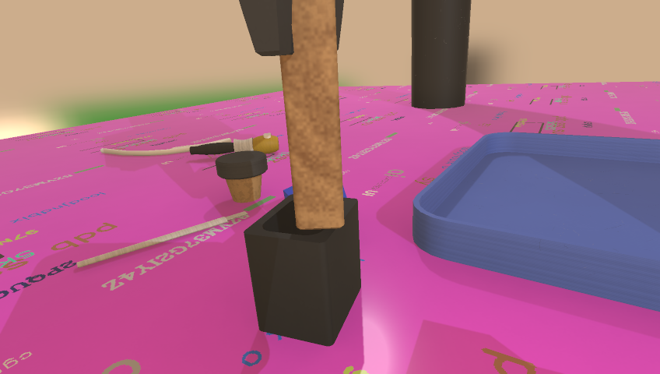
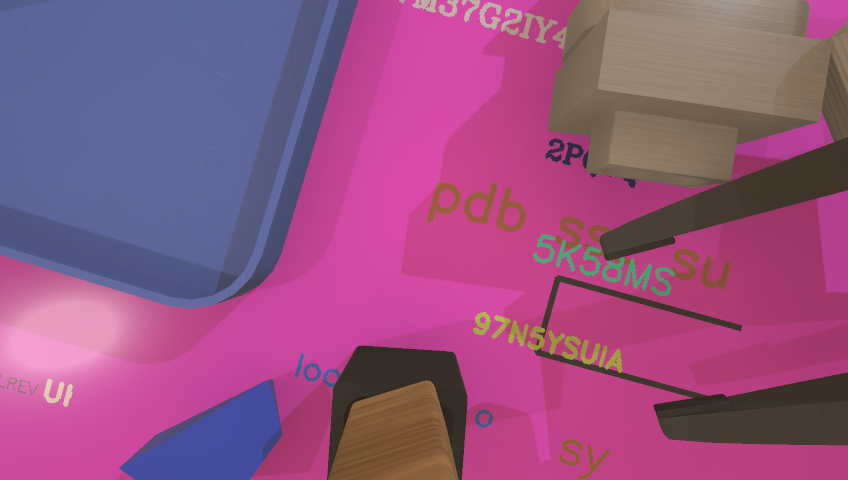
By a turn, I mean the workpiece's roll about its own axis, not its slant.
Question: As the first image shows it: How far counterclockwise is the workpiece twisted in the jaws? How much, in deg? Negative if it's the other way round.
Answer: +20
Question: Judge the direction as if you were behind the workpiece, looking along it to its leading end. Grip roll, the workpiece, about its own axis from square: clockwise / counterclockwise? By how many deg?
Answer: counterclockwise, 20 deg
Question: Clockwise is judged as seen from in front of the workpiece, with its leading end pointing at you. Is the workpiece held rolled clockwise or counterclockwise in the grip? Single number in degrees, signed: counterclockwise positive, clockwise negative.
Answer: -20
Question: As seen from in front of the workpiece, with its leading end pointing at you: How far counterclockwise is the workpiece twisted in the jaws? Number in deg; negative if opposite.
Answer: -20
